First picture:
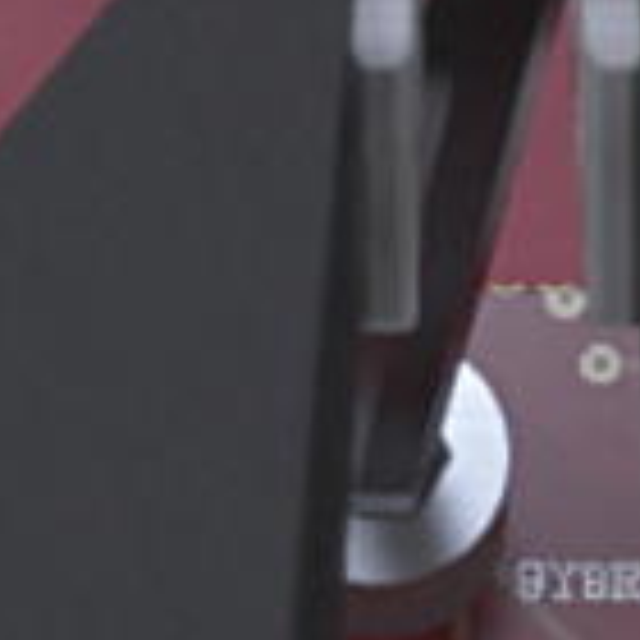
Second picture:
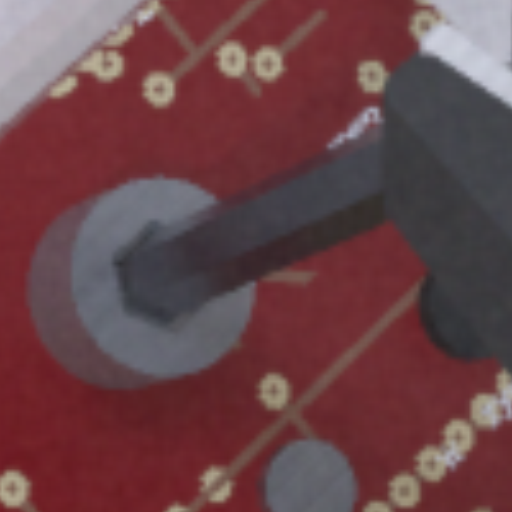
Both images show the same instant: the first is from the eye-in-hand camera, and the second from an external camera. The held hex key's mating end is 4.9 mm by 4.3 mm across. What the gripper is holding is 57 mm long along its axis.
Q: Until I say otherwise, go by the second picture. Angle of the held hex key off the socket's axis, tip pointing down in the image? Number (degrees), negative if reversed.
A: 2.6

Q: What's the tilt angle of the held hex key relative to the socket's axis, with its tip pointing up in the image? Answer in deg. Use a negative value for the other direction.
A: -2.6

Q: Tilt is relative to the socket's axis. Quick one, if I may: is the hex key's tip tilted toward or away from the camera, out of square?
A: Toward

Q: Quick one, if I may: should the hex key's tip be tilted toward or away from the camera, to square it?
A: Away

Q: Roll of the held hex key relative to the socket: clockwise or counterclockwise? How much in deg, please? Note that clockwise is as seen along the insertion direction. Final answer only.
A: 0.5° counterclockwise
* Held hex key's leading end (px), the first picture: (382, 449)
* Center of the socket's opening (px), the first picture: (380, 454)
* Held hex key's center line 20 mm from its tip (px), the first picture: (431, 255)
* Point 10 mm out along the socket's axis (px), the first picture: (373, 362)
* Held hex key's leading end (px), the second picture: (166, 273)
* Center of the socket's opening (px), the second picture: (163, 276)
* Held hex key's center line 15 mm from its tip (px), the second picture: (293, 214)
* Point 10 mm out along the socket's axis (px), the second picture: (231, 252)
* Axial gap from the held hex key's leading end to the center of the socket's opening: 0 mm
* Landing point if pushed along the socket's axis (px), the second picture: (163, 274)
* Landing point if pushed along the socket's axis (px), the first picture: (382, 452)
